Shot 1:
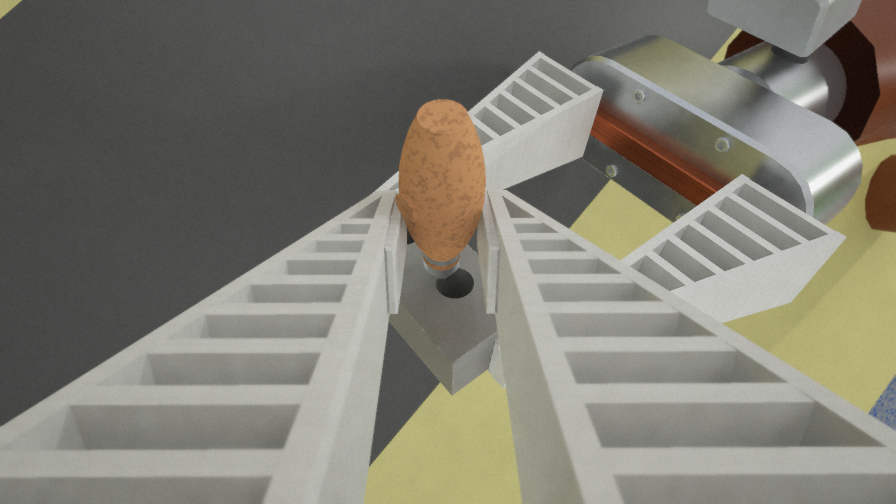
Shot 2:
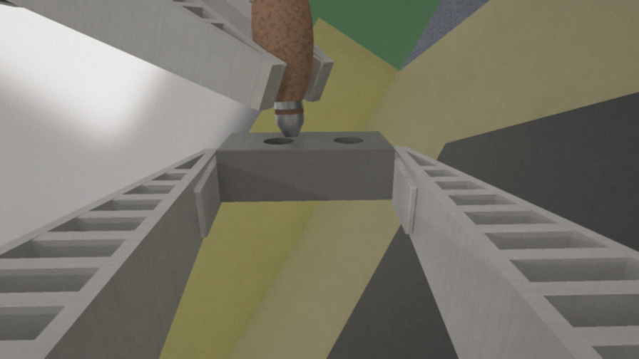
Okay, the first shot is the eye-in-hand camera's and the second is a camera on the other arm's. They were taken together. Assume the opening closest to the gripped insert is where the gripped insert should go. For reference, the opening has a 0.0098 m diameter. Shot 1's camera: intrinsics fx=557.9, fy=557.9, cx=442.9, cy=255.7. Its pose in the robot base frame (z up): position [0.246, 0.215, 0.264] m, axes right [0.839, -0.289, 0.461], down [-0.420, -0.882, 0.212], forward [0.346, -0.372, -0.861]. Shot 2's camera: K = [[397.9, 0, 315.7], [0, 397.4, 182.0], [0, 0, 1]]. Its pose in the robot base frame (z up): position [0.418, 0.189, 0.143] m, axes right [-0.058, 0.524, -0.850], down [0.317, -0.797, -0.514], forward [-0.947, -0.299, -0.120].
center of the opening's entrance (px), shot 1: (454, 282)
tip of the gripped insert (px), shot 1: (441, 272)
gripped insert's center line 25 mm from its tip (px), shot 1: (441, 208)
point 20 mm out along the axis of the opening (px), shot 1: (456, 229)
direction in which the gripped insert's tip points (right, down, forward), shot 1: [-0.01, 0.58, 0.81]
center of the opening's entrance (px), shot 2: (278, 141)
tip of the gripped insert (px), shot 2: (291, 136)
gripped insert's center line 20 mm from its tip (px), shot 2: (286, 71)
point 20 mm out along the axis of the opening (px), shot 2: (276, 76)
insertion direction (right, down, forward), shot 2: [0.01, 0.95, 0.32]
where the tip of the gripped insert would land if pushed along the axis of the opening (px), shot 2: (291, 140)
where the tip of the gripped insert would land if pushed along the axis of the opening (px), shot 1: (441, 275)

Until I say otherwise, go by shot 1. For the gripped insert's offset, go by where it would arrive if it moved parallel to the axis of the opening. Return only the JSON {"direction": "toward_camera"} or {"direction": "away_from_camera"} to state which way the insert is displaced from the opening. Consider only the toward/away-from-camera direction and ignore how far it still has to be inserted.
{"direction": "away_from_camera"}

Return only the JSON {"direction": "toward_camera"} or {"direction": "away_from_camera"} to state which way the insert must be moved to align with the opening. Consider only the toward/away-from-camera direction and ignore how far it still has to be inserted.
{"direction": "toward_camera"}

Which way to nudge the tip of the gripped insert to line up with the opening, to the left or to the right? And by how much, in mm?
right, 3.4 mm

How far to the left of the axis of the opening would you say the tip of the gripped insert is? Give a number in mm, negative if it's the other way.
3.4

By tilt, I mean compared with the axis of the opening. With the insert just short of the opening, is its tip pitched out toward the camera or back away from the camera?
Back away from the camera

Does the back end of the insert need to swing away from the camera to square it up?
Yes
